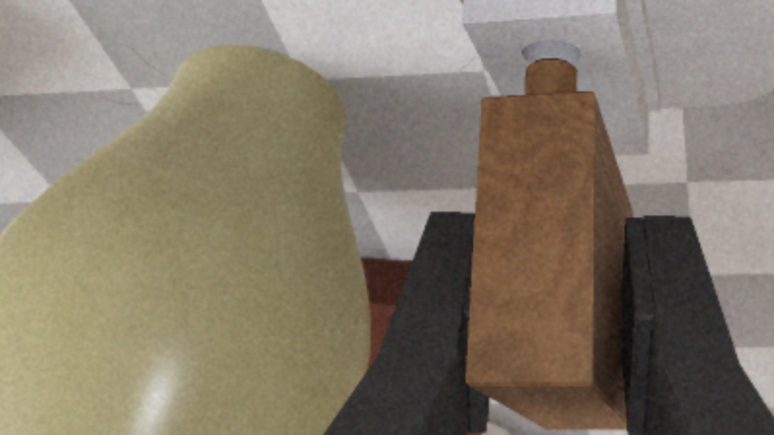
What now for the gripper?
It's lined up and straight, so slide it straight in.
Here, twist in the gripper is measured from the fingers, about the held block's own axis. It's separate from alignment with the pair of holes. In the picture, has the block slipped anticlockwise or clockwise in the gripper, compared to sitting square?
anticlockwise
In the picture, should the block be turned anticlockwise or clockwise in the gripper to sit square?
clockwise
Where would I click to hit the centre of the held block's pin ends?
(569, 111)
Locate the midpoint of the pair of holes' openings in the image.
(568, 98)
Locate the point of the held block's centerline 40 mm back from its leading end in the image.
(564, 390)
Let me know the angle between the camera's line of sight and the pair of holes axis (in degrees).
66 degrees
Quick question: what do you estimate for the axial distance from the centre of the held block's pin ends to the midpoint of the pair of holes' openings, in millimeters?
2 mm
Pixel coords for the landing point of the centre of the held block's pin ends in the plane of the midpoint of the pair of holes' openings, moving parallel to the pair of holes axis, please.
(569, 97)
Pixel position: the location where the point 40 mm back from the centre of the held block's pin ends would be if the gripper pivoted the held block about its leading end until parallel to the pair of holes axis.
(564, 391)
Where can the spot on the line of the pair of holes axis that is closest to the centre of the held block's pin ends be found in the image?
(568, 112)
